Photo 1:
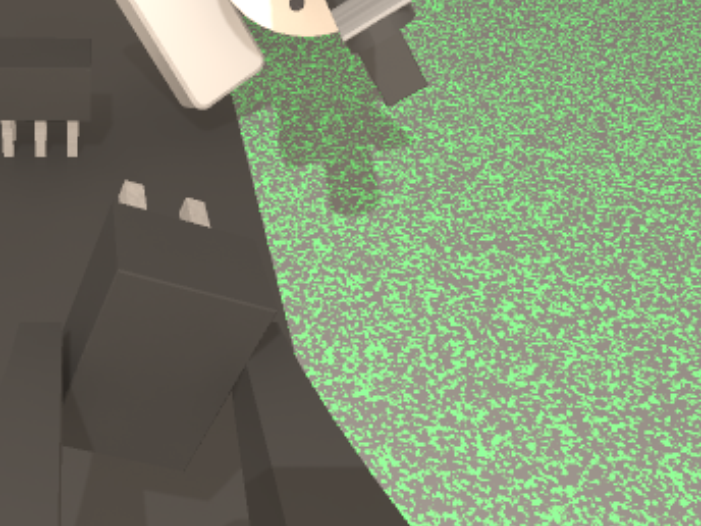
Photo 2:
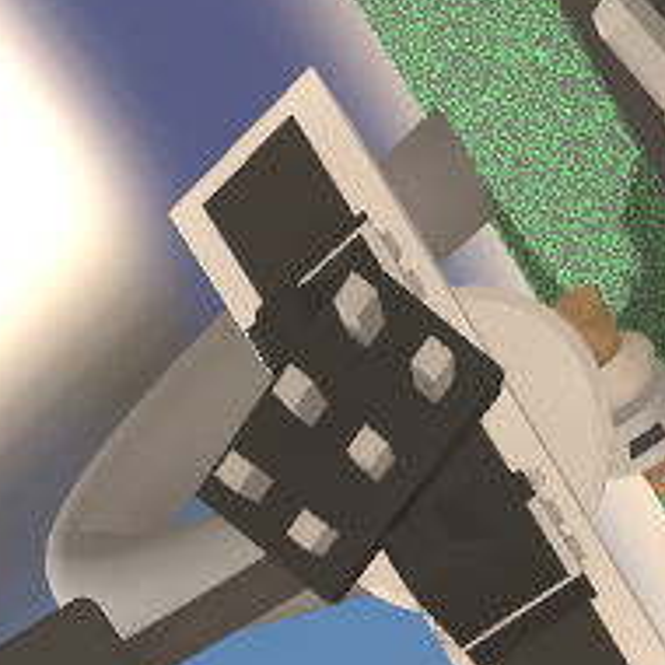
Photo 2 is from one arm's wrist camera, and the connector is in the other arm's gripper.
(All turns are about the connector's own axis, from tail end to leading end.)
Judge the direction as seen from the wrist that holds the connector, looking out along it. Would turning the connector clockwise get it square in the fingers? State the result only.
No
